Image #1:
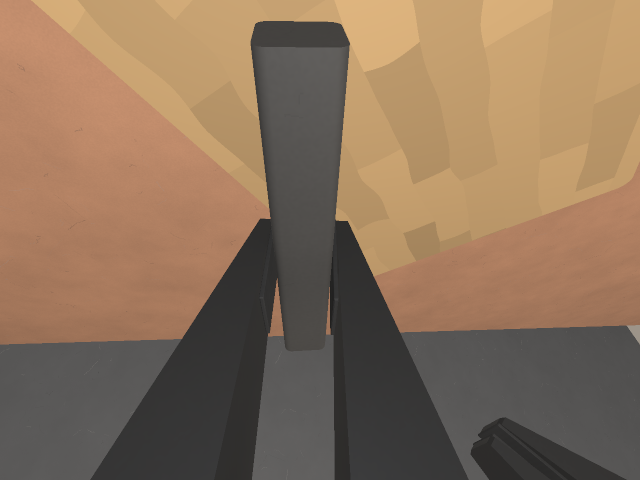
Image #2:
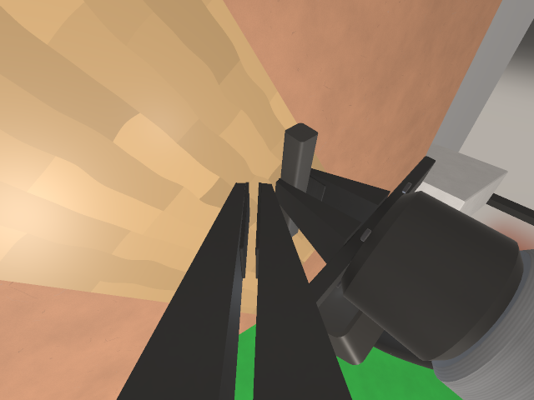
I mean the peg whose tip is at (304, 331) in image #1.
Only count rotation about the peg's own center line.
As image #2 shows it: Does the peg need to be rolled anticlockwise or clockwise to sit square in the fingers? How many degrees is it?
anticlockwise, 5°
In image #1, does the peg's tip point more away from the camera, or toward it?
away
